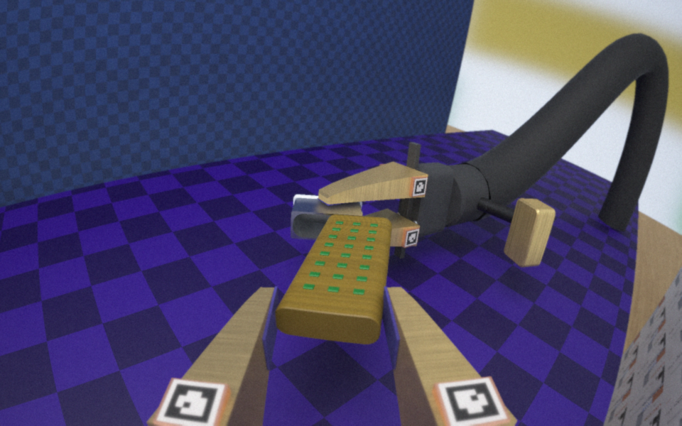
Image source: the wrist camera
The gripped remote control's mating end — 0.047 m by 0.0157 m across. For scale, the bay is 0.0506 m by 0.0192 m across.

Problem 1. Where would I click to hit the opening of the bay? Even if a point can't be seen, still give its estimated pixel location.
(326, 227)
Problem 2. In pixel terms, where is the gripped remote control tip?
(359, 225)
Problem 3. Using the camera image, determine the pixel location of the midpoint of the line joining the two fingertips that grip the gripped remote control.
(330, 301)
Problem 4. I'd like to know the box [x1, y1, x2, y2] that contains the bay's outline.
[292, 213, 360, 240]
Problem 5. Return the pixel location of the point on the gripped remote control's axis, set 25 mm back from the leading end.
(354, 239)
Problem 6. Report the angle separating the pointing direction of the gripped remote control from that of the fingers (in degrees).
11
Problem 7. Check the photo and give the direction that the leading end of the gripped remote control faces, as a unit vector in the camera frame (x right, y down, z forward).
[0.17, -0.33, 0.93]
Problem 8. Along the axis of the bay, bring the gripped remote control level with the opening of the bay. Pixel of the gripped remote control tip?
(358, 222)
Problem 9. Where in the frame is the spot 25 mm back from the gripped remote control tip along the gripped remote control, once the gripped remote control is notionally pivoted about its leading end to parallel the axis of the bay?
(362, 240)
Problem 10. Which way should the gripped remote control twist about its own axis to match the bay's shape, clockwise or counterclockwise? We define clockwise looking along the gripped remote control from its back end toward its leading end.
clockwise
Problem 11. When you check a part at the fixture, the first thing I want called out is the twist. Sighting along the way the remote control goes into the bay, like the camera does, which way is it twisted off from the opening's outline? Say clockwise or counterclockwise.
counterclockwise
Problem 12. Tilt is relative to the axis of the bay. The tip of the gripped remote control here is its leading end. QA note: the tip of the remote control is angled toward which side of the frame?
Right
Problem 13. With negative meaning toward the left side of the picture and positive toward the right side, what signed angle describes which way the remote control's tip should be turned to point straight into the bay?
-11°
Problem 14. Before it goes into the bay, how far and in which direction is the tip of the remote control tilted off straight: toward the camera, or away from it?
2° away from the camera
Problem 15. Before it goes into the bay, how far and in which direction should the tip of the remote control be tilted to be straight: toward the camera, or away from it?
2° toward the camera
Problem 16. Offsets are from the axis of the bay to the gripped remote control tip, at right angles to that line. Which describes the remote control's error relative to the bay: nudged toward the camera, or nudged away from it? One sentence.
It's nudged toward the camera.
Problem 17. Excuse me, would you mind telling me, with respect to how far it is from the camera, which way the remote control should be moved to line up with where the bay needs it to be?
Farther from the camera
